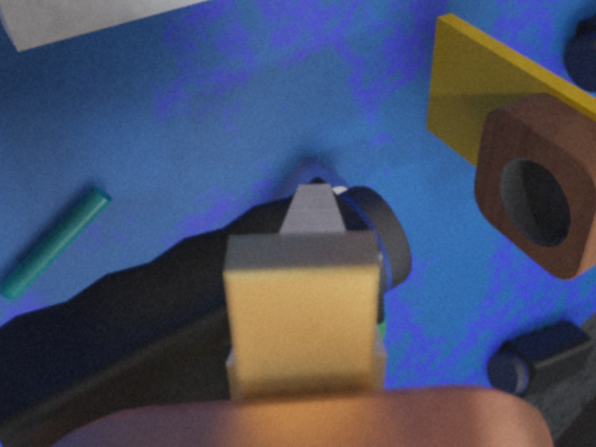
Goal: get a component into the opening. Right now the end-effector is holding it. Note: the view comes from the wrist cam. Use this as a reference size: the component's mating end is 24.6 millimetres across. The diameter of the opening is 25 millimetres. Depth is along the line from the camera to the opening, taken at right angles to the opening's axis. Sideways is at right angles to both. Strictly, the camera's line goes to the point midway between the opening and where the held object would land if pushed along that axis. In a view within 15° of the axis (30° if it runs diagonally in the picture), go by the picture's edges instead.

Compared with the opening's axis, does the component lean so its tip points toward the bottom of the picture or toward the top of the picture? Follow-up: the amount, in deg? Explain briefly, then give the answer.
Tip at (381, 232)
50 mm back along its center line: (166, 349)
If it were straight, that would be at (162, 337)
The difference has a component of 12.0 px toward the bottom of the picture
At about 5.34 px/mm, that's 12.0 / 5.34 = 2.2 mm
Its back end leans asin(2.2 / 50) = 3° that way, so its tip points toward the top of the picture
=> 3° up
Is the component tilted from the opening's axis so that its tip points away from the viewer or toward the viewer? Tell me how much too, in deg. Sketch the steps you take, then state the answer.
If it were straight, the component would be seen about 64° from end-on
It's seen about 67° from end-on
Its back end leans 67 - 64 = 3° away from the viewer, so its tip points toward the viewer
=> 3° toward
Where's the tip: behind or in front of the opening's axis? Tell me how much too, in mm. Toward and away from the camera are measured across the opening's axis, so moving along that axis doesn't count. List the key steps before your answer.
Tip at (381, 232), opening at (533, 202)
Gap along the axis ≈ 51.1 mm
Pushed straight in, it lands at (534, 158)
Its miss has a component of 21.2 px toward the viewer
Scale that way ≈ 2.31 px/mm
Offset = 21.2 / 2.31 = 9.2 mm
=> 9.2 mm in front
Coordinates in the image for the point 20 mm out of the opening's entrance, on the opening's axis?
(481, 230)
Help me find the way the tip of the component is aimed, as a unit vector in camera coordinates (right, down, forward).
[0.78, -0.36, 0.52]
